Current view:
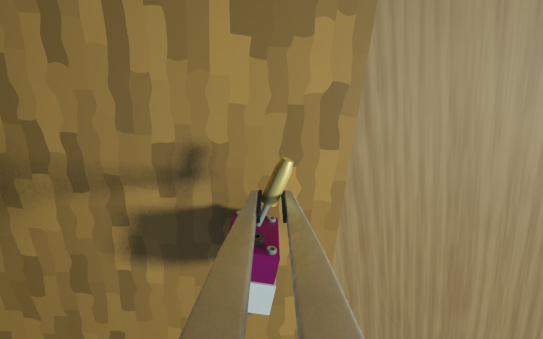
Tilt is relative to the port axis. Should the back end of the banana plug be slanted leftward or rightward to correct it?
It should be slanted leftward.
